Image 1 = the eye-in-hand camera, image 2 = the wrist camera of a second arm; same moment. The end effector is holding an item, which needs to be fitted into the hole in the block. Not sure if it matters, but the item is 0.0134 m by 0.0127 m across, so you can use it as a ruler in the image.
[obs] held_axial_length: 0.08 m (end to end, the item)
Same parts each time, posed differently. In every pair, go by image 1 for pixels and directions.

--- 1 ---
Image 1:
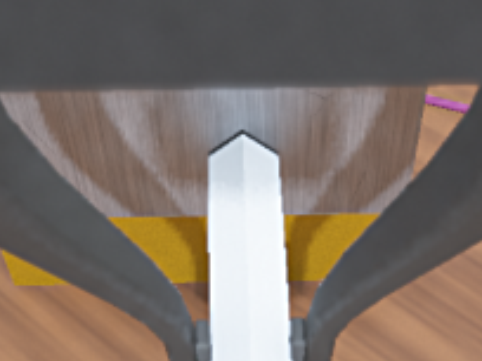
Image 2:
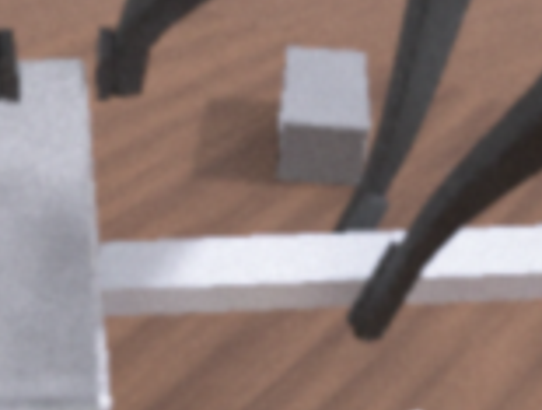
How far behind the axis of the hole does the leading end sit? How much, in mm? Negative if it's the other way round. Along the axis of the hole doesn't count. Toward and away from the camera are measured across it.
0.0
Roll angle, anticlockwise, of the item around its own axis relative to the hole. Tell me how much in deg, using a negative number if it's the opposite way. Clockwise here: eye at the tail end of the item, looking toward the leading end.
0.0
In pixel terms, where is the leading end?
(243,166)

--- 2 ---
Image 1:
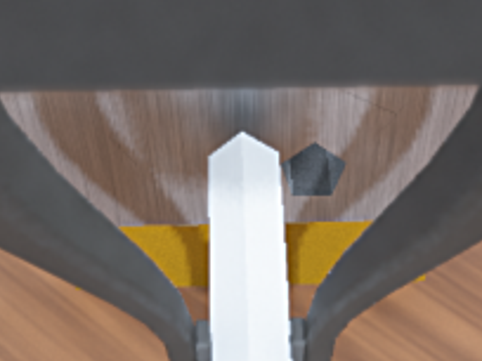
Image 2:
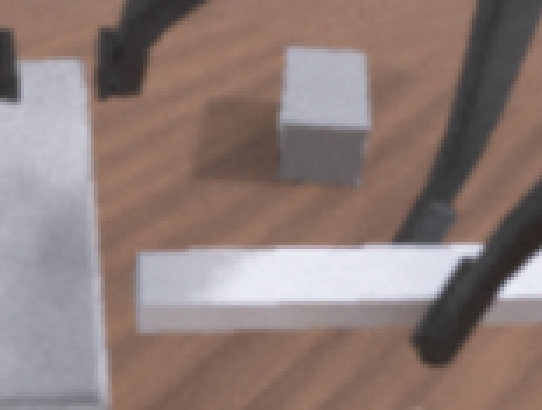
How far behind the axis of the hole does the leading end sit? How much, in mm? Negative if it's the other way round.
-8.5
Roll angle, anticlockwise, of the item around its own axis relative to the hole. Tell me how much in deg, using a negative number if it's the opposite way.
2.5
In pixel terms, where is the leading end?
(244,164)
